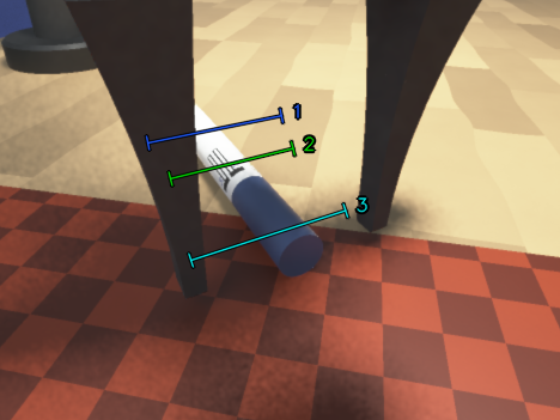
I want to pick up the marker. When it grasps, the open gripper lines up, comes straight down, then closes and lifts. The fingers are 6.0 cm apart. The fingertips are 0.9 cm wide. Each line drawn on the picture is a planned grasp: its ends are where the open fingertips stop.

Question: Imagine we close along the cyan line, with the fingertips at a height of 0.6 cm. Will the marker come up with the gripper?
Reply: Yes.
